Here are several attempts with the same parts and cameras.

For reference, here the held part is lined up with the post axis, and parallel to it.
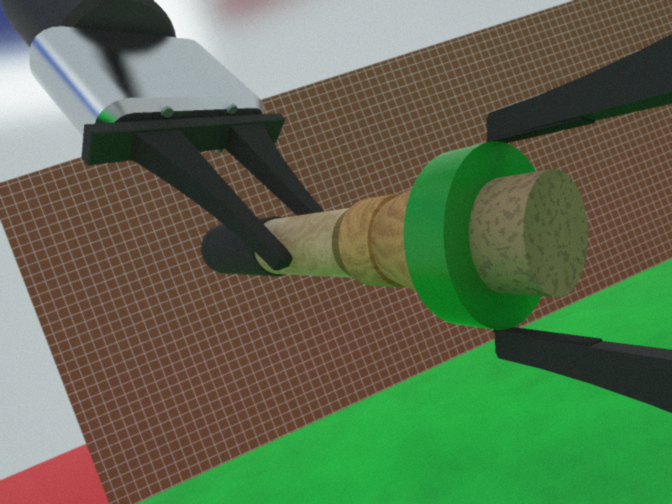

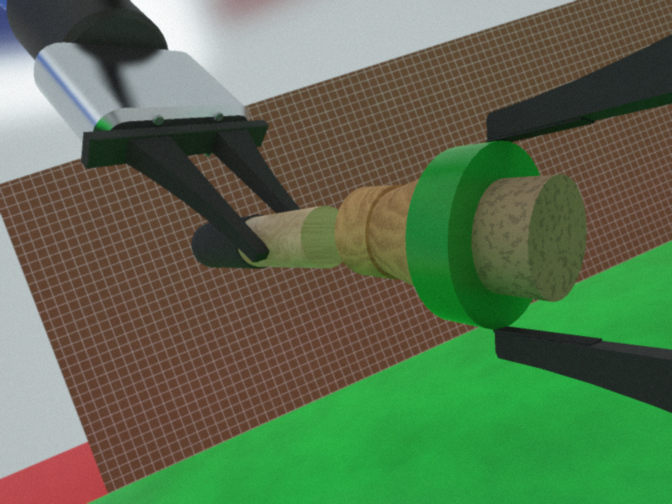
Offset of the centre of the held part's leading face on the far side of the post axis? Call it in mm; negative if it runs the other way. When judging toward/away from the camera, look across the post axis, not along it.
-4.9

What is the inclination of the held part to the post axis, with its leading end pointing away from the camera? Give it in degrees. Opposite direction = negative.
-2
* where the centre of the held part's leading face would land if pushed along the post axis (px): [316, 235]
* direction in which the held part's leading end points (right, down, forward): [-0.64, -0.06, 0.77]

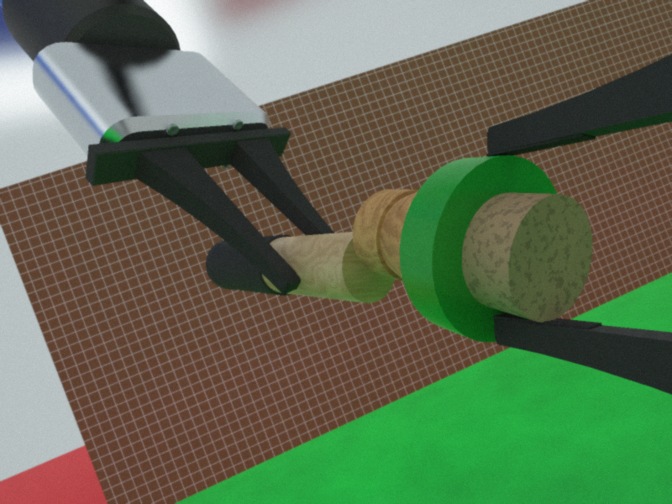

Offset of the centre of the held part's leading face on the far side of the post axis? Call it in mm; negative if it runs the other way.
5.8

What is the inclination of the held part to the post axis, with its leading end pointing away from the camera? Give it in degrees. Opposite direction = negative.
8
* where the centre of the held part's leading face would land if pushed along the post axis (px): [382, 232]
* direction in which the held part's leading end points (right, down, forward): [-0.48, -0.13, 0.87]

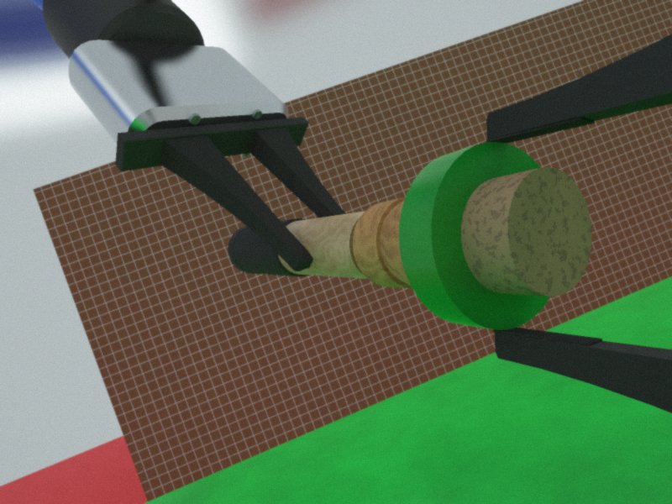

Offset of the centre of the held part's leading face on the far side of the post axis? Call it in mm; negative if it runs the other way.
0.0

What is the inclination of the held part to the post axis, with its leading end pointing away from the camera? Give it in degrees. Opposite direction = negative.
4
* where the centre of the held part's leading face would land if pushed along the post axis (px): [377, 244]
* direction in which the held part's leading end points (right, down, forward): [-0.48, 0.03, 0.88]
